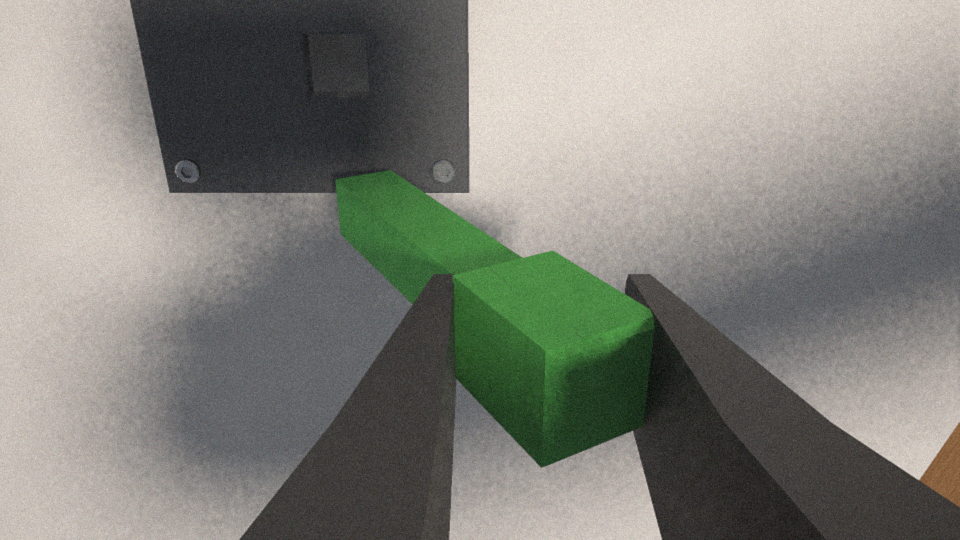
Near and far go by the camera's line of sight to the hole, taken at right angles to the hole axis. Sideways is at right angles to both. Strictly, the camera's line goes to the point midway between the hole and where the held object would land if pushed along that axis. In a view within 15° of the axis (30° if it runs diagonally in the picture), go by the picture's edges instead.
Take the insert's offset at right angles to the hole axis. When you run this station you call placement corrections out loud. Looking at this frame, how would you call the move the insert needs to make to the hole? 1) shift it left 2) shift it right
1

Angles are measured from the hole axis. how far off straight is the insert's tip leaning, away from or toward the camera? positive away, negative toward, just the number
+18°

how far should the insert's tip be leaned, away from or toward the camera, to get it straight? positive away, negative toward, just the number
-18°

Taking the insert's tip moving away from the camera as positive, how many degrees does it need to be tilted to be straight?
-18°

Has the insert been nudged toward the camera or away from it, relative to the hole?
Away from it

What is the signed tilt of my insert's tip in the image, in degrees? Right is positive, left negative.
-24°

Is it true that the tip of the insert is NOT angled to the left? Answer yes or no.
no

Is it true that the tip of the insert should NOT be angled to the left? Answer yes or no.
yes
